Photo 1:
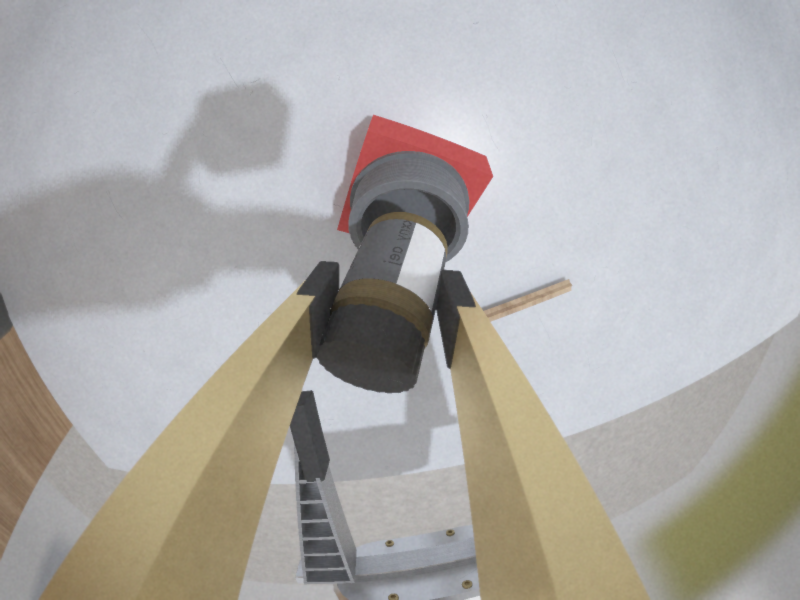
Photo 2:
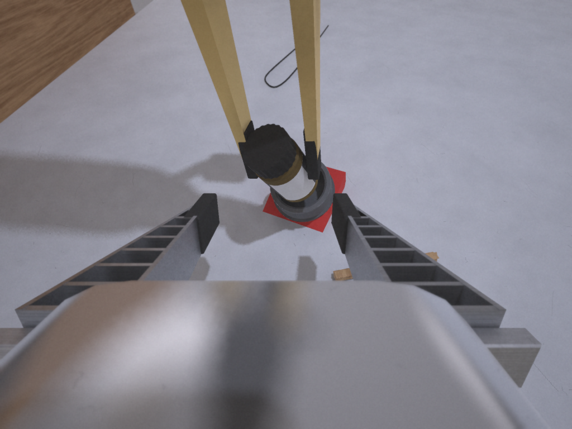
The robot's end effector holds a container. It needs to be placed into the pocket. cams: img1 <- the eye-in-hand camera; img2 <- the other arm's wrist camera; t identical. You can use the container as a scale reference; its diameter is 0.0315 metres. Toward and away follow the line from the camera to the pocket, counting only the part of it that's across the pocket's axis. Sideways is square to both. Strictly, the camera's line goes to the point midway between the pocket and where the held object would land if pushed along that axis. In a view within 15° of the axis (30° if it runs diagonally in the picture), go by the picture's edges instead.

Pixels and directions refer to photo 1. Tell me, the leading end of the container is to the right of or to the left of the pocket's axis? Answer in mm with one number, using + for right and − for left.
-0.2
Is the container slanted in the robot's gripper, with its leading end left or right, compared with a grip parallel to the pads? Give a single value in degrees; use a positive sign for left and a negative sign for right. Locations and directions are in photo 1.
-11
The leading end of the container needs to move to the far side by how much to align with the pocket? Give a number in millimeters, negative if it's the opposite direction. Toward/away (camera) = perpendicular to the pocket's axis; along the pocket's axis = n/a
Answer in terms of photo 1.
-1.5
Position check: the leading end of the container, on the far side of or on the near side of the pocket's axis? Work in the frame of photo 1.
far side
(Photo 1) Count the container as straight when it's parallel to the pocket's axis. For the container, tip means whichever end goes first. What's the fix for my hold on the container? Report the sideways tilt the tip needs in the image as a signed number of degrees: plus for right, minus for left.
-11°
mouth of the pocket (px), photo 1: (408, 231)
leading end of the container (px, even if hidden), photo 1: (407, 242)
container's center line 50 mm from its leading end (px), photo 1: (369, 355)
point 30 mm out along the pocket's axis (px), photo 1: (405, 292)
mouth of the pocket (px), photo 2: (299, 183)
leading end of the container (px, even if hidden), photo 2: (298, 183)
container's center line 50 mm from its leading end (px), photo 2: (268, 150)
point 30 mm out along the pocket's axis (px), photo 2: (292, 166)
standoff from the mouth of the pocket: 4.4 mm
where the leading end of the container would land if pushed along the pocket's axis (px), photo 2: (299, 185)
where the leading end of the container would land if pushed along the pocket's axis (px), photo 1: (407, 234)
